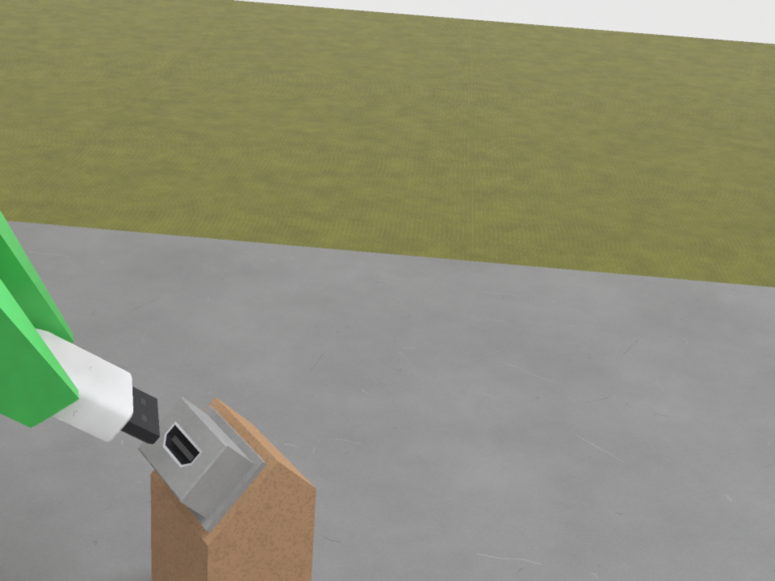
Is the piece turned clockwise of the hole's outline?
Yes.

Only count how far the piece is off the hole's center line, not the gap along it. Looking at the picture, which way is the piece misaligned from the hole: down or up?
Up

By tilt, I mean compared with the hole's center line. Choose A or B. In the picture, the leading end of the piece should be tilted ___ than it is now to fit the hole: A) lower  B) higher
A

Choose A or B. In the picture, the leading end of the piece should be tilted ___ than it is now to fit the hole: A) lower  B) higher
A

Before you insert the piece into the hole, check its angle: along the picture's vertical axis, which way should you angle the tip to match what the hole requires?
Down

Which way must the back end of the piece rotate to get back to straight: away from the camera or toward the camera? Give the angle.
Toward the camera, 13°

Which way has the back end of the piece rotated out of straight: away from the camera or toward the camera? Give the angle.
Away from the camera, 13°
